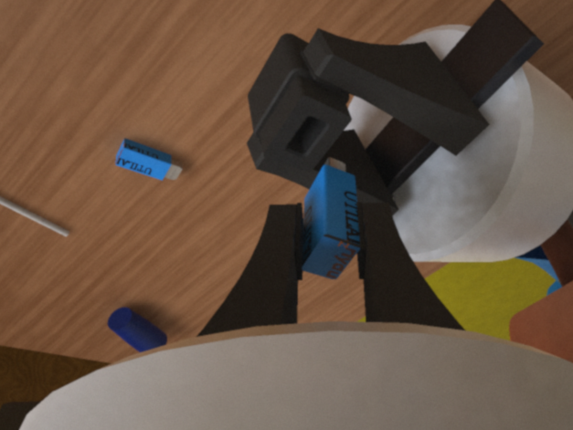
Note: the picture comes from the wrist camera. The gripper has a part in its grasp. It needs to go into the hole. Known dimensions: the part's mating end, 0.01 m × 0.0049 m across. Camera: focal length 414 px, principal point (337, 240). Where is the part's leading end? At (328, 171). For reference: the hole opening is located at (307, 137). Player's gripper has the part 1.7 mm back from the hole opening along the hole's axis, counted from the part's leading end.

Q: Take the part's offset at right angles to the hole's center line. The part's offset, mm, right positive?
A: 3 mm
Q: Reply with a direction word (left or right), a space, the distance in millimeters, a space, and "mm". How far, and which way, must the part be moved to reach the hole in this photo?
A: left 3 mm
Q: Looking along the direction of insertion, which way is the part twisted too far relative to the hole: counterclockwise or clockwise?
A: counterclockwise
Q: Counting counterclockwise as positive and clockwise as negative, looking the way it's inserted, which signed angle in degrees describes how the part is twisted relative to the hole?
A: 8°
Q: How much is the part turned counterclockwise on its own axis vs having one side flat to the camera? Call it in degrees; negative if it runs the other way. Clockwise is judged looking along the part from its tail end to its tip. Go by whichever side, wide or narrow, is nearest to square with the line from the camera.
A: -27
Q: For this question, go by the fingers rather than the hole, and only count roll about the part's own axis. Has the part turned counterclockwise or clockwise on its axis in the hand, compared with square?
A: Clockwise
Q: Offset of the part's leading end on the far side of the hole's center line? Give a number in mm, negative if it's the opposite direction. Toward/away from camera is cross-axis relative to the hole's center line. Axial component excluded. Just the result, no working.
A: 11
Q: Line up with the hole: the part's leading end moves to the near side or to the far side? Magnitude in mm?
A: 11 mm to the near side
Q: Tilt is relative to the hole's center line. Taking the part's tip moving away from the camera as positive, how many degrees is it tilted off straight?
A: 10°
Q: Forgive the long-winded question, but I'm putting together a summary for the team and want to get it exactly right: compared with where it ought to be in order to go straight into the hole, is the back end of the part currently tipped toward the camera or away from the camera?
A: Toward
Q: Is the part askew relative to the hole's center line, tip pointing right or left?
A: Right
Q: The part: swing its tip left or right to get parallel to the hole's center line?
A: Left
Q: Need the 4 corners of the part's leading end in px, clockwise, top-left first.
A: (328, 156), (343, 162), (329, 185), (315, 180)
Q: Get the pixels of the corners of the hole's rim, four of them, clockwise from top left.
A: (309, 116), (328, 125), (304, 156), (286, 149)
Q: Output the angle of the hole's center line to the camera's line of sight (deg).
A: 41
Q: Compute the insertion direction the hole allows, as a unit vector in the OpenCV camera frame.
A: [-0.22, -0.79, 0.57]
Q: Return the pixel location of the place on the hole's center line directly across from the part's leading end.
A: (308, 142)
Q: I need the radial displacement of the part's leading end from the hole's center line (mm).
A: 12
